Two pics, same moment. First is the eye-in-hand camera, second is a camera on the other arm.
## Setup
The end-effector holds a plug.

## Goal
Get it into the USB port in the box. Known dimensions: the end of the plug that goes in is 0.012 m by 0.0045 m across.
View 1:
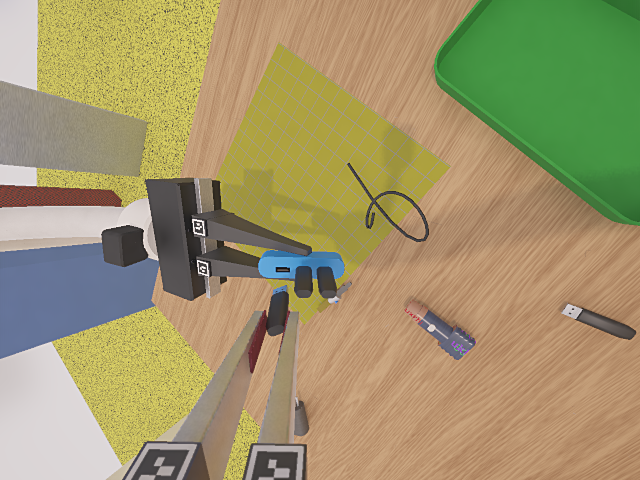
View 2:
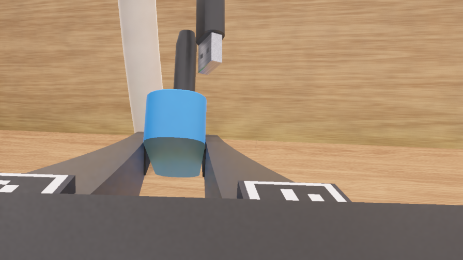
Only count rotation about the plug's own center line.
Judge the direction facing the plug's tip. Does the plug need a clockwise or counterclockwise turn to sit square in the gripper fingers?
counterclockwise
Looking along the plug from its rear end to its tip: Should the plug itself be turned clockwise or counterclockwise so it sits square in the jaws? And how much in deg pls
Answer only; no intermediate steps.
clockwise, 21°
